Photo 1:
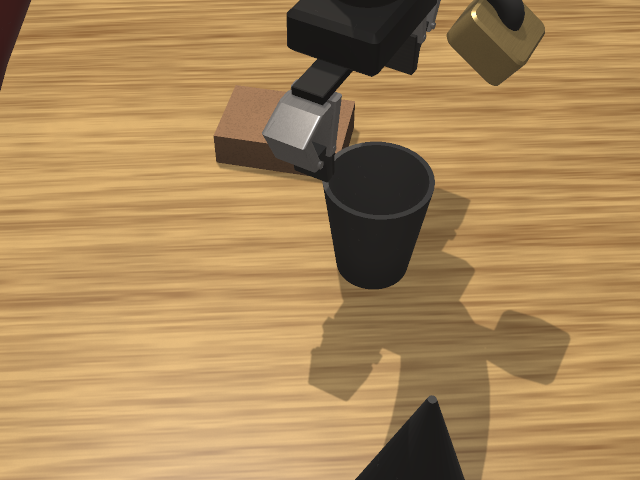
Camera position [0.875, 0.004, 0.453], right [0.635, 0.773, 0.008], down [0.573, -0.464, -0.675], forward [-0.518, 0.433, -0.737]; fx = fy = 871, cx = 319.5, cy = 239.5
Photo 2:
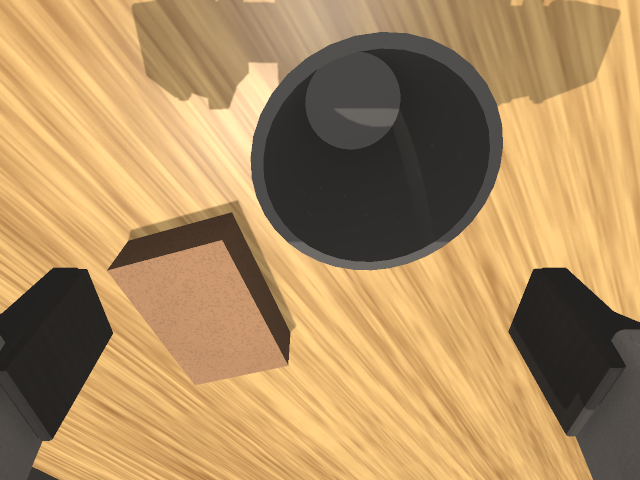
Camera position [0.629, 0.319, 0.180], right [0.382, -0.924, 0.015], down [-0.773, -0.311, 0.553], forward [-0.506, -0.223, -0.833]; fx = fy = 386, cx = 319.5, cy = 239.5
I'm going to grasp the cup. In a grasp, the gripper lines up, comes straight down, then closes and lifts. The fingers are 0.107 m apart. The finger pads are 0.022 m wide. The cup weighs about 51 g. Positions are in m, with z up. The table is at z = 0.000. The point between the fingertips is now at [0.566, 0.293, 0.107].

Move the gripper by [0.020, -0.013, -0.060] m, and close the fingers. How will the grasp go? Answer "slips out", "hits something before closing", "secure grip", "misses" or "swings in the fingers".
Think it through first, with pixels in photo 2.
Open fingertips: [218, 160] and [508, 161]
Their height above the table: 0.046 m
Way in: clear.
The fingers overlap it by 0.033 m from their tips.
Width at the pads: 0.068 m
Once gripped, the pads press on it about 10° from head-on.
Weight: about 51 g
Center of mass: [360, 126], 0.011 m horizontally from the middle of where it's gripped
The pads can hold that.
Answer: secure grip

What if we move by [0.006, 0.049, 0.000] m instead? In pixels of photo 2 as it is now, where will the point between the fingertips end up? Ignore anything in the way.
[115, 220]

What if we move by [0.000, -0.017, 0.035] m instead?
[394, 452]
